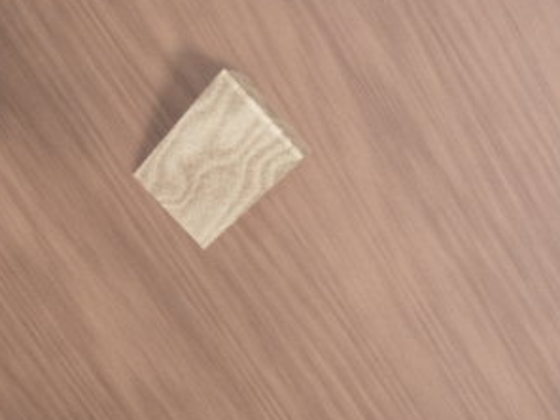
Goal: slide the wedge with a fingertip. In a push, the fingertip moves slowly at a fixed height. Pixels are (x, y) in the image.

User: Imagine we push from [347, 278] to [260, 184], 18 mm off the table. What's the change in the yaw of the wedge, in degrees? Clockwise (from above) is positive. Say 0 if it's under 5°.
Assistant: 0
